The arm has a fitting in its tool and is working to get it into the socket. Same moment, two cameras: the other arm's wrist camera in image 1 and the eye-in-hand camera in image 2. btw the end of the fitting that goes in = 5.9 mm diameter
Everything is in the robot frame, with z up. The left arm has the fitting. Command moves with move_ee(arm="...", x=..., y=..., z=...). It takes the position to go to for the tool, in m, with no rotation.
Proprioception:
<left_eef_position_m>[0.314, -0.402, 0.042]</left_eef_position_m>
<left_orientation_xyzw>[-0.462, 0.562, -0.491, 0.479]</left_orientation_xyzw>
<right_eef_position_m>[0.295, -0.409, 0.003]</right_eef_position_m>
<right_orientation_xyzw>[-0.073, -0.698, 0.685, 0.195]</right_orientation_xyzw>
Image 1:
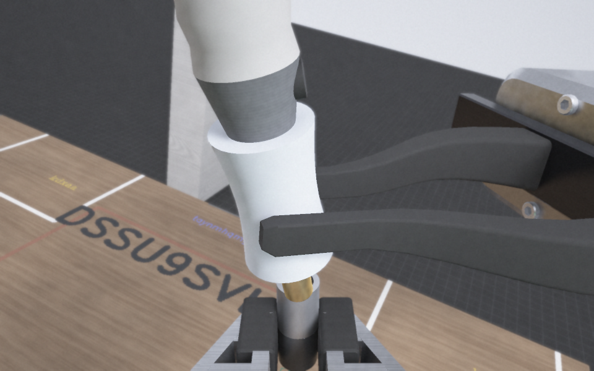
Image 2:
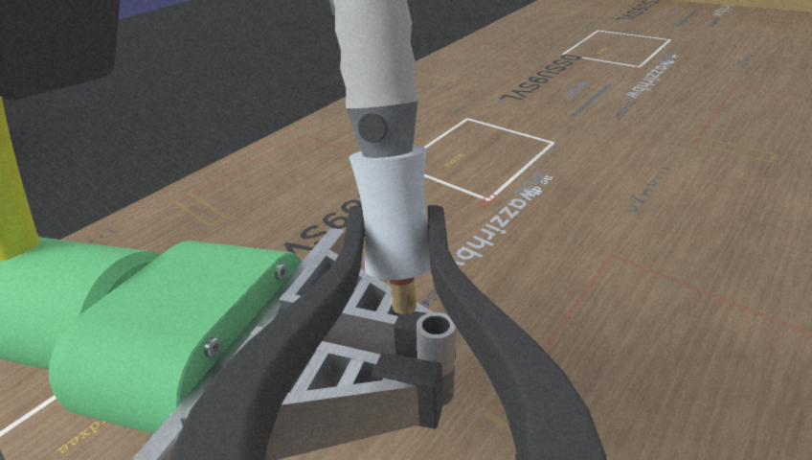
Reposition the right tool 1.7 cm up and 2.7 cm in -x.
move_ee(arm="right", x=0.268, y=-0.409, z=0.020)
